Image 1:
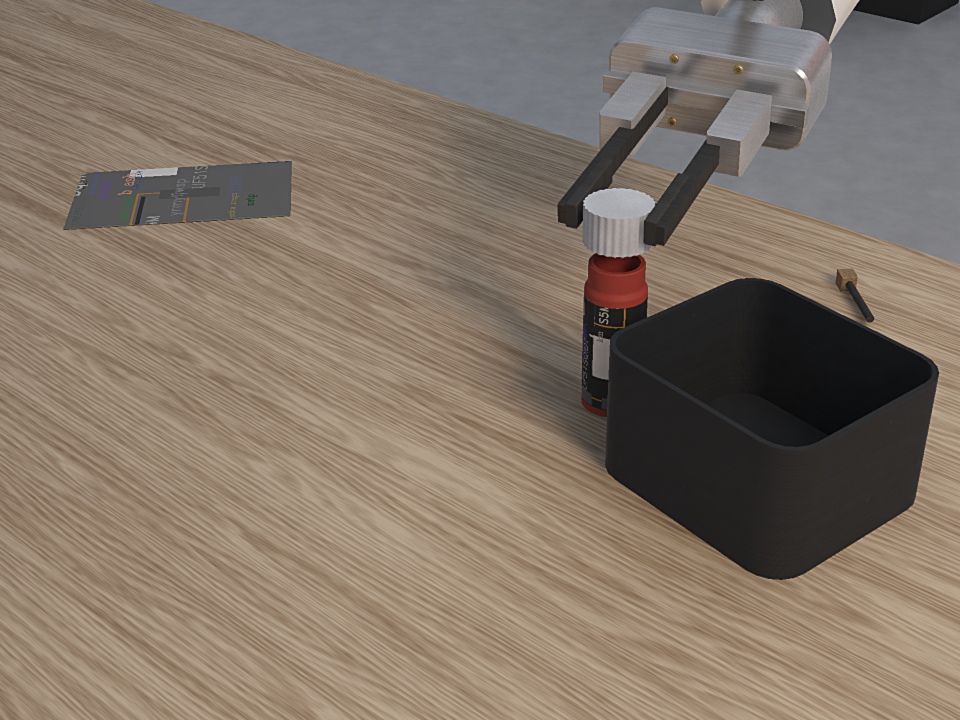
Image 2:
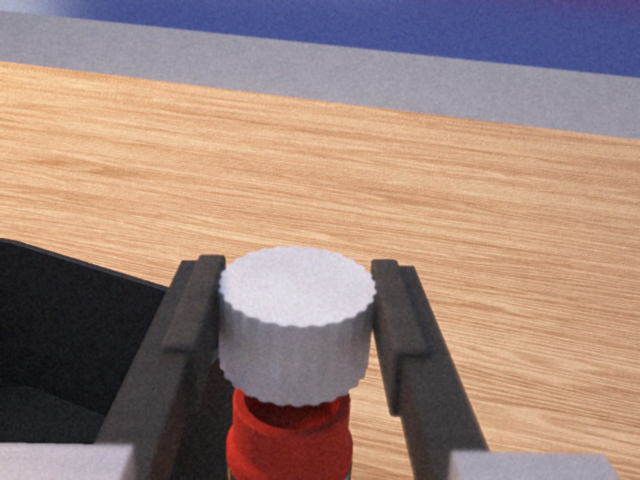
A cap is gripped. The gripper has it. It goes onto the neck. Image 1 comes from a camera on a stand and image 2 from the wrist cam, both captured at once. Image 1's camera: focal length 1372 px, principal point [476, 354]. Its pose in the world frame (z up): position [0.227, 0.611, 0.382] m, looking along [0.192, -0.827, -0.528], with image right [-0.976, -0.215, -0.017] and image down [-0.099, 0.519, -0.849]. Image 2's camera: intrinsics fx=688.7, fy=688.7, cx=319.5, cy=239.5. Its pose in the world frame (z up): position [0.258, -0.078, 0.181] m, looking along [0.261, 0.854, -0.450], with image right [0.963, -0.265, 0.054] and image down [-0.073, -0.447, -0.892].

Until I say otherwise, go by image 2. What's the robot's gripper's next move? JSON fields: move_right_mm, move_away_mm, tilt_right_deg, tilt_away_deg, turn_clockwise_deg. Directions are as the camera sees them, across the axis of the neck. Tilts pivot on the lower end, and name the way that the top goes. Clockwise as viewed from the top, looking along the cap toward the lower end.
{"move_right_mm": 0.0, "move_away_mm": -0.2, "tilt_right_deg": 0, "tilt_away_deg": 0, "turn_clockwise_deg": 0}
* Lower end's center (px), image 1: [617, 240]
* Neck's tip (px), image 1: [617, 261]
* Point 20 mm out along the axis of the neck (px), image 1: [618, 223]
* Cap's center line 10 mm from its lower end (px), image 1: [618, 221]
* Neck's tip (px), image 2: [292, 396]
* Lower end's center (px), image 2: [294, 356]
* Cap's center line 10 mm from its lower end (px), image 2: [295, 319]
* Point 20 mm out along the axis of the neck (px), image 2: [295, 322]
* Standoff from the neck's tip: 10.9 mm
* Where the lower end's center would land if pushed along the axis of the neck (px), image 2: [292, 395]
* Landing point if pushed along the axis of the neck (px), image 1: [617, 261]

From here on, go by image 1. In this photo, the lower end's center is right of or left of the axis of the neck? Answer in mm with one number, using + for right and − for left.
-0.1

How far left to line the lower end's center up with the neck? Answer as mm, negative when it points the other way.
-0.1
